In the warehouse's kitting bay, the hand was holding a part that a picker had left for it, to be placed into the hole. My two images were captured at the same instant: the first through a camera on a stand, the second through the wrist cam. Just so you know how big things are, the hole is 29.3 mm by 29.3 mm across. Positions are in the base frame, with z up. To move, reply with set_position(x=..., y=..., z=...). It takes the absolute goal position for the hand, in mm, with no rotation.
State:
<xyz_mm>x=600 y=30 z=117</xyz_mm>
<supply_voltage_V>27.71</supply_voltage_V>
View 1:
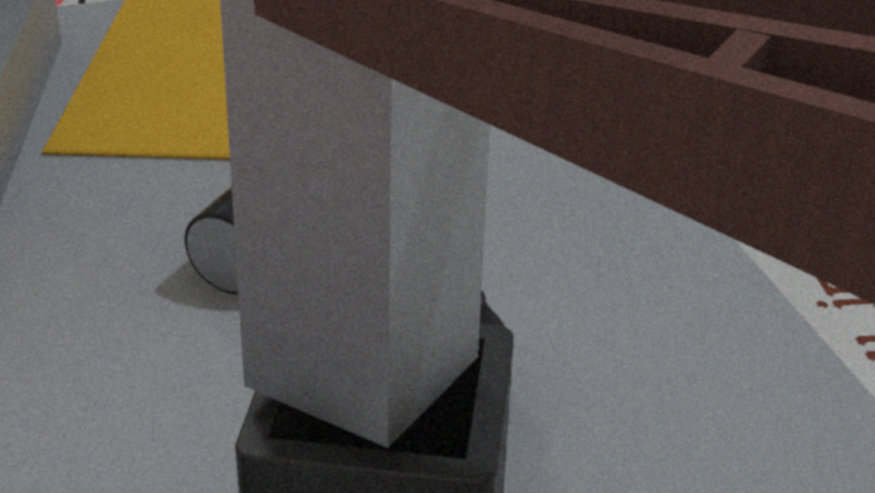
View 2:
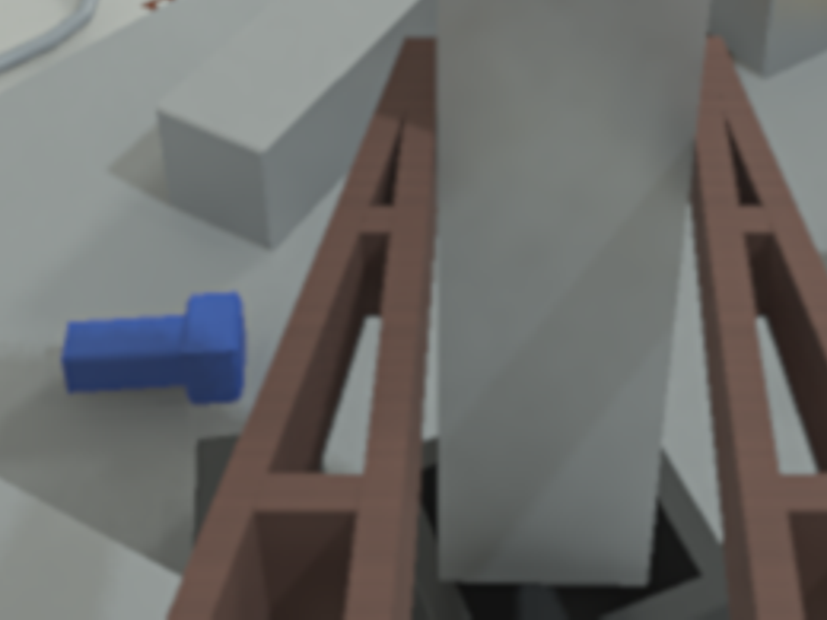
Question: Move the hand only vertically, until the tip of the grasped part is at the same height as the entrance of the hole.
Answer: set_position(x=600, y=30, z=115)
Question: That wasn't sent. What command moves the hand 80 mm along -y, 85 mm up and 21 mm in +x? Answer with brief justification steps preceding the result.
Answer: Now at x=600 y=30 z=117
Move by x=21 y=-80 z=85
x: 600 + 21 = 621
y: 30 - 80 = -50
z: 117 + 85 = 202
Answer: set_position(x=621, y=-50, z=202)
